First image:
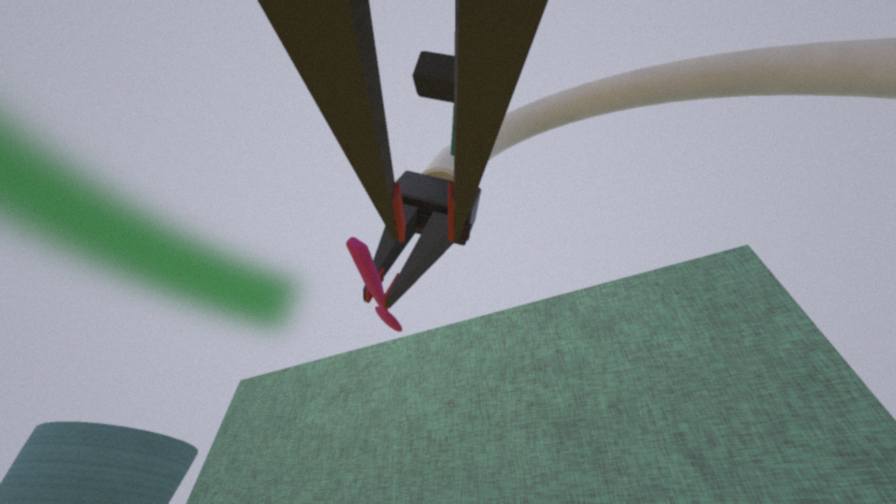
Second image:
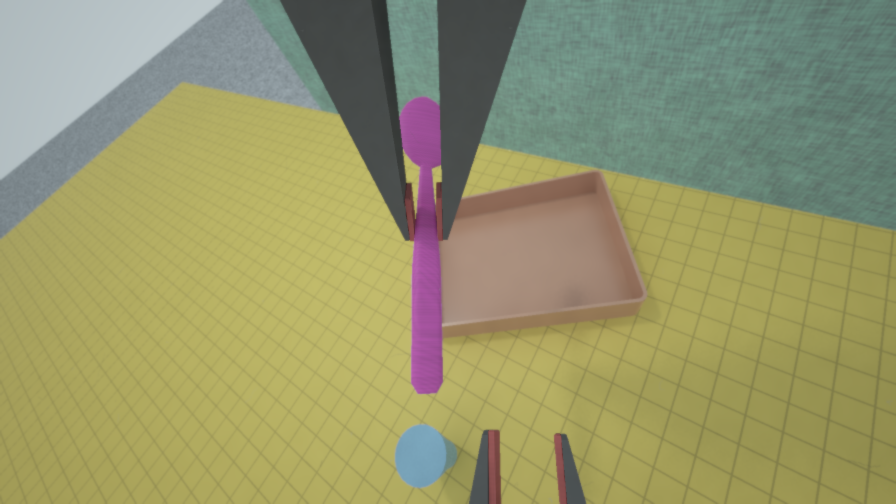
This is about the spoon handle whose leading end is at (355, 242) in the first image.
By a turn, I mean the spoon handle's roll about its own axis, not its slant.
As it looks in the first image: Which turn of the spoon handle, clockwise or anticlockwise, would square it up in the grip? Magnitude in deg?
18° anticlockwise

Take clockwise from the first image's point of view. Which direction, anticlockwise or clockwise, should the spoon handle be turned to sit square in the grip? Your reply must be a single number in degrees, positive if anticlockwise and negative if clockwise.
18

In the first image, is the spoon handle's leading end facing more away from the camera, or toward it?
toward

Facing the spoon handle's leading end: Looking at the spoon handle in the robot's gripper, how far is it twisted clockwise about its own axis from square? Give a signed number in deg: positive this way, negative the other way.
18

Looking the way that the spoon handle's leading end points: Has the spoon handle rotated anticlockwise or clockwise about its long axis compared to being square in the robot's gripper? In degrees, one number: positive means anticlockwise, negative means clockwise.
18
